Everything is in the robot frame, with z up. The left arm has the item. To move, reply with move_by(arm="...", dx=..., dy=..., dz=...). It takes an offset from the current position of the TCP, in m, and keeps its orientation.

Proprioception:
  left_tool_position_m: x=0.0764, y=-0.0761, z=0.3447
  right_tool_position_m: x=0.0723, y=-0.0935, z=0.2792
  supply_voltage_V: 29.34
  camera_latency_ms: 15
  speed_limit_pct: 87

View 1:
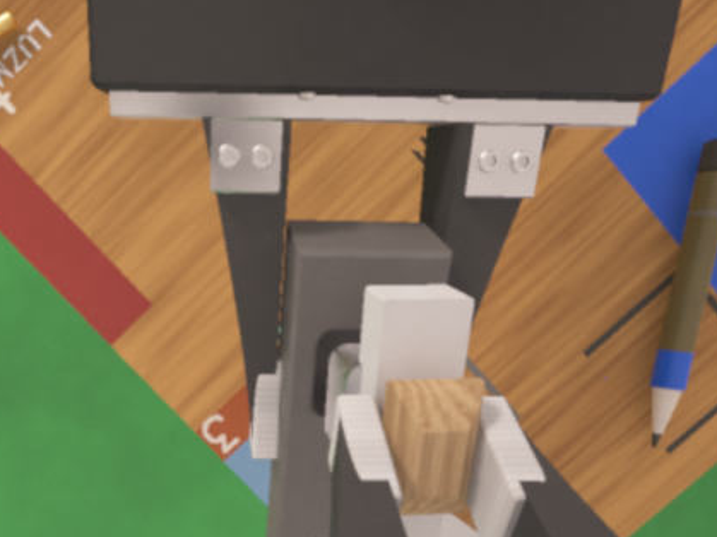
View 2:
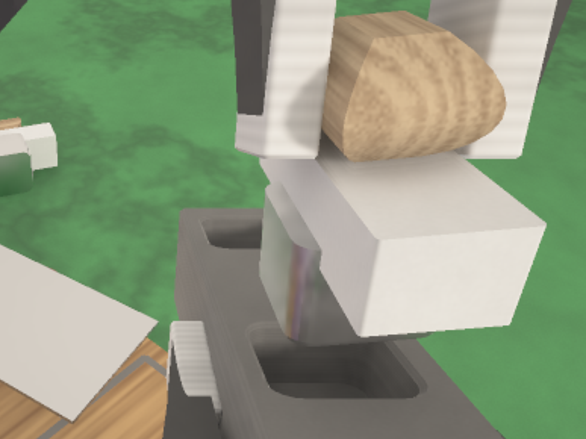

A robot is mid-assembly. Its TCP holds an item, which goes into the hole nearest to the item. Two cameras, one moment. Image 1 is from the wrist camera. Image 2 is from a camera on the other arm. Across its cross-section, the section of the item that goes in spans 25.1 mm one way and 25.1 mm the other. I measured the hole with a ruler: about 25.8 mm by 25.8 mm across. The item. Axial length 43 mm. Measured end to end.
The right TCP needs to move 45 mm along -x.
move_by(arm="right", dx=-0.0450, dy=0.0000, dz=0.0000)
